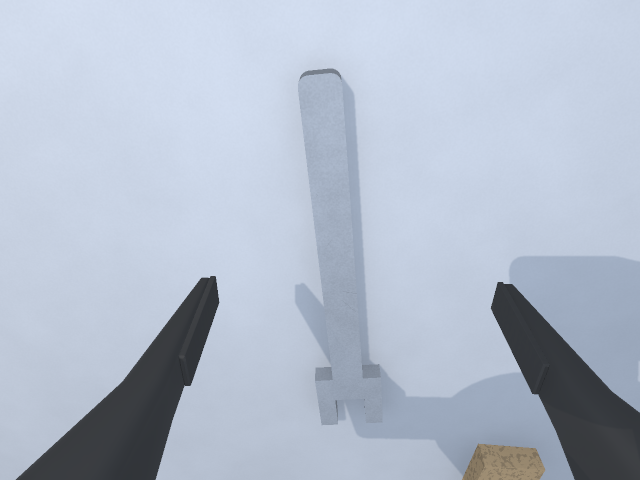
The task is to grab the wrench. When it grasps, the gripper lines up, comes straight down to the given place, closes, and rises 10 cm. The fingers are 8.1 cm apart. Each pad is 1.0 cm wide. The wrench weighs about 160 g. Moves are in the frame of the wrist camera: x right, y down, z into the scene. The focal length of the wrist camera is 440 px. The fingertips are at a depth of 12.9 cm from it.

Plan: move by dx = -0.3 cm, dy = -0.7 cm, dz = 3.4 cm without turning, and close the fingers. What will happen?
The fingers miss it, and close on air.

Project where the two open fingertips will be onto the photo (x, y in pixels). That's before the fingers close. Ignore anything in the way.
[232, 261] and [450, 265]

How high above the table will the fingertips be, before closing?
1.1 cm

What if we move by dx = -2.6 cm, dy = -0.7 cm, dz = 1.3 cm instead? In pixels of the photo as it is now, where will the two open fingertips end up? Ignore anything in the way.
[146, 262] and [396, 267]
